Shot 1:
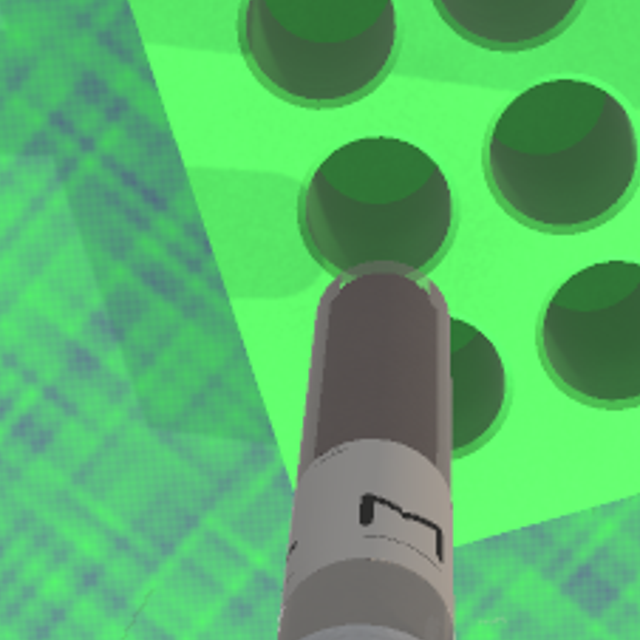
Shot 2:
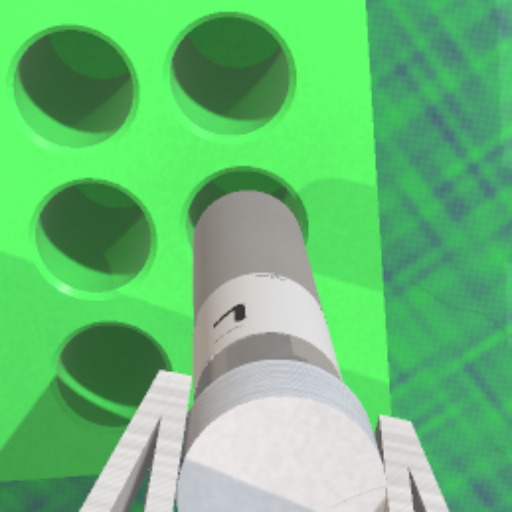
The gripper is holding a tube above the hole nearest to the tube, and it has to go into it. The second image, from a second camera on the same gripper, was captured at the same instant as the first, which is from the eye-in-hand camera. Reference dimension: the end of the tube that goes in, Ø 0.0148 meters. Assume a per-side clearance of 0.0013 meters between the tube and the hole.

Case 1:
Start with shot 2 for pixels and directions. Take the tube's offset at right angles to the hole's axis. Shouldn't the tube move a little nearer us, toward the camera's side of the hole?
No

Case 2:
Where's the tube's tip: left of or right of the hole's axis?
Right

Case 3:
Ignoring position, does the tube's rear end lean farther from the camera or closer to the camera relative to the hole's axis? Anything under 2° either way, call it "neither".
Closer

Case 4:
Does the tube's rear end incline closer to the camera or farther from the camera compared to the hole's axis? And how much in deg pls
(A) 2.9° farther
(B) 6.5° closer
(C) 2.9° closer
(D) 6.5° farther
B
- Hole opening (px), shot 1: [378, 210]
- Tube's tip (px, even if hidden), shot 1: [382, 320]
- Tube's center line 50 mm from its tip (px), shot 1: [371, 527]
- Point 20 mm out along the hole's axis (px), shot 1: [379, 251]
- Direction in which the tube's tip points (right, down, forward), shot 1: [0.03, -0.42, 0.91]
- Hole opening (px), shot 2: [244, 228]
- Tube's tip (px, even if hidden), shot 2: [247, 243]
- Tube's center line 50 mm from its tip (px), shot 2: [261, 347]
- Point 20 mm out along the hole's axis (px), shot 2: [241, 275]
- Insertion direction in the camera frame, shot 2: [0.00, -0.42, 0.91]
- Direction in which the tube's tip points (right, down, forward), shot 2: [-0.05, -0.32, 0.95]
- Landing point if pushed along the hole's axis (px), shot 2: [250, 187]
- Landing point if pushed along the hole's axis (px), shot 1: [381, 264]

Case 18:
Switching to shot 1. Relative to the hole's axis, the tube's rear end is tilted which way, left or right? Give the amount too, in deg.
Left, 1.5°

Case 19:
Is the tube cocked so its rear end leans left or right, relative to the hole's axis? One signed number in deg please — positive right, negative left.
-1.5
